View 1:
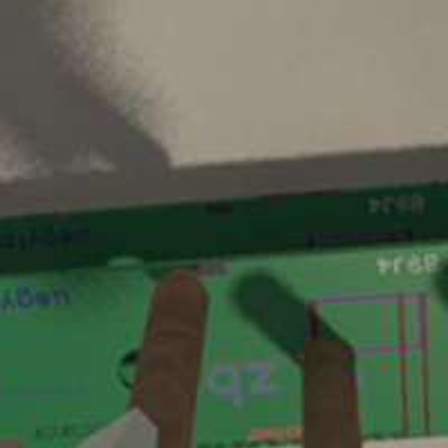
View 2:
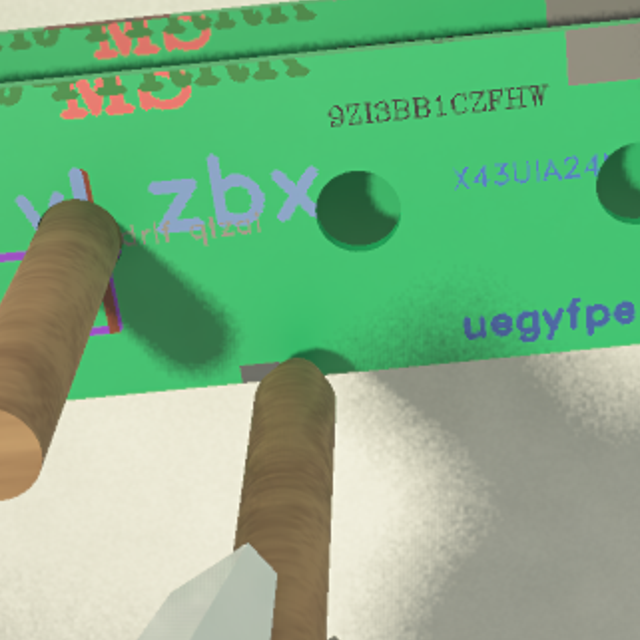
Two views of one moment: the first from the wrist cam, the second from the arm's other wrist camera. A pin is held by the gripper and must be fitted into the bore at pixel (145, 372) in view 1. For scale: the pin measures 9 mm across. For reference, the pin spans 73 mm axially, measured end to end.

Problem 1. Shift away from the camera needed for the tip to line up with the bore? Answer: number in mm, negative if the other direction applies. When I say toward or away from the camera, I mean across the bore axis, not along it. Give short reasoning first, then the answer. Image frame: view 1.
View 1: tip at (183, 284), bore at (145, 372)
View 2: tip at (297, 380), bore at (358, 211)
Let g be the gap along the axis, d the offset away from view 1's camera, and s the offset to the right in view 1
s ≈ 3.3 mm
In view 1 it looks -14.6 mm out along the axis: 0.54 g + 0.84 d - 0.01 s = -14.6
In view 2 it looks 18.9 mm out along the axis: 0.35 g - 0.93 d - 0.15 s = 18.9
Solving: g = 3.4 mm, d = -19.6 mm
So: 19.6
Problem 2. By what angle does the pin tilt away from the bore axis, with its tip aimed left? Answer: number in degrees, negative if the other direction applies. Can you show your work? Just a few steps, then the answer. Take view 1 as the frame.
Tip at (183, 284)
30 mm back along its center line: (165, 387)
If it were straight, that would be at (165, 387)
The difference has a component of 0.0 px left
At about 7.44 px/mm, that's 0.0 / 7.44 = 0.0 mm
Its back end leans asin(0.0 / 30) = 0° that way
So: 0
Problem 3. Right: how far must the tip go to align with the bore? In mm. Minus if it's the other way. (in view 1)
-3.3
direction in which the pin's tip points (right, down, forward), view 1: [0.02, -0.52, 0.85]
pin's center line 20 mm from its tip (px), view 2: (289, 466)
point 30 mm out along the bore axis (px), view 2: (356, 324)
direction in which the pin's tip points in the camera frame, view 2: [-0.03, -0.49, 0.87]
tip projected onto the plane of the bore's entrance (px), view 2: (298, 366)
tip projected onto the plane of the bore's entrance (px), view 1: (184, 273)
